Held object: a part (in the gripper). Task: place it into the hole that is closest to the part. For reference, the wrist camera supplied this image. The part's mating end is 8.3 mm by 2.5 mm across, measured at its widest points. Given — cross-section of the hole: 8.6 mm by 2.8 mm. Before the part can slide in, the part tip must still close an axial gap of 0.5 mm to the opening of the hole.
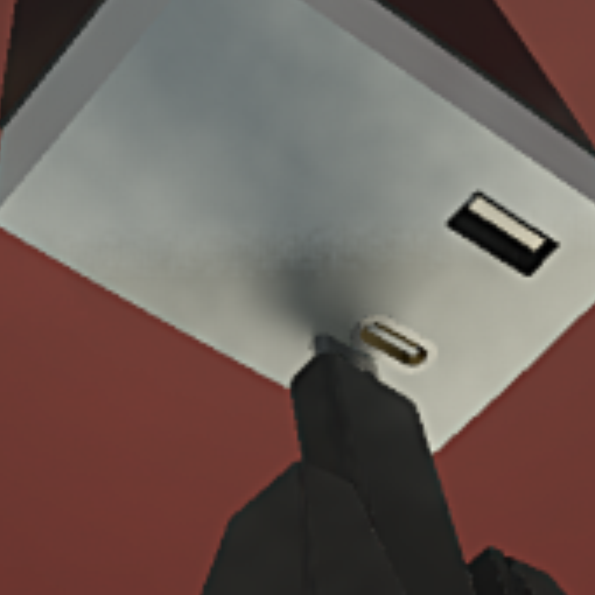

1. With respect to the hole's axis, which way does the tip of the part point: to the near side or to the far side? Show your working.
If it were straight, the part would be seen about 42° from end-on
It's seen about 35° from end-on
Its back end leans 42 - 35 = 7° to the near side, so its tip points to the far side
=> Far side
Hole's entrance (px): [394, 344]
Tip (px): [343, 355]
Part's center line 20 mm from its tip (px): [373, 478]
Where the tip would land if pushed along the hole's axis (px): [342, 352]
